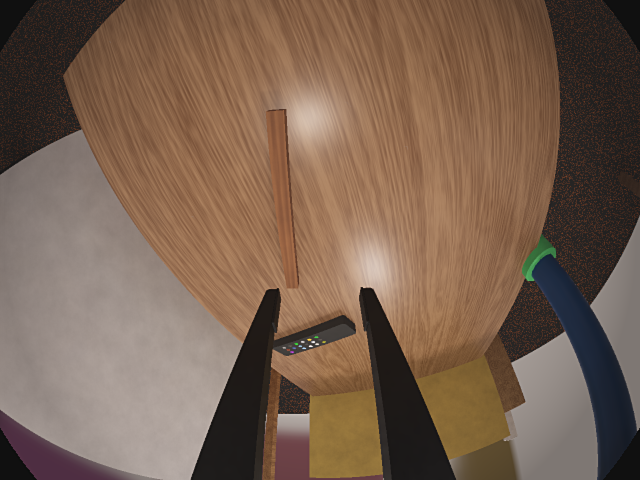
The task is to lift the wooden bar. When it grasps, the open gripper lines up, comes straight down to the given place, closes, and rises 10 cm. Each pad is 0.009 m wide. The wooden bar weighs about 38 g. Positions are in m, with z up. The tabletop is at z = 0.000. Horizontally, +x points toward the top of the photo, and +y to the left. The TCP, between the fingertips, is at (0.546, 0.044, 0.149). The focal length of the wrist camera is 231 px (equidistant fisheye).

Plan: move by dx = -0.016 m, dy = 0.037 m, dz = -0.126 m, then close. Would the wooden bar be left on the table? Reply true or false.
true

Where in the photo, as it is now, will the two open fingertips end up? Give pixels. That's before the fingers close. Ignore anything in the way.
(261, 207) and (303, 205)

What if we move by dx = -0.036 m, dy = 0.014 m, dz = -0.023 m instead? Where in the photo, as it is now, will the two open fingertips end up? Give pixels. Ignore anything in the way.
(271, 300) and (330, 300)

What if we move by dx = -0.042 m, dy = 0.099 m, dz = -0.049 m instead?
(187, 276) and (228, 278)

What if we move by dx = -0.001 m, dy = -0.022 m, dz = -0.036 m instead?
(320, 252) and (383, 251)

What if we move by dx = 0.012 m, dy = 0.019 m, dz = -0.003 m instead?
(243, 273) and (325, 273)

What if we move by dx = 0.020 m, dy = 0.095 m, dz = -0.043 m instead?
(161, 223) and (209, 221)

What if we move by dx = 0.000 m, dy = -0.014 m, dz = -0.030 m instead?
(307, 257) and (374, 255)

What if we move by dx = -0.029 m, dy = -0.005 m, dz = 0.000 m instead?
(293, 322) and (361, 321)

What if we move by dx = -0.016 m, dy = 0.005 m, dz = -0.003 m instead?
(276, 307) and (347, 306)
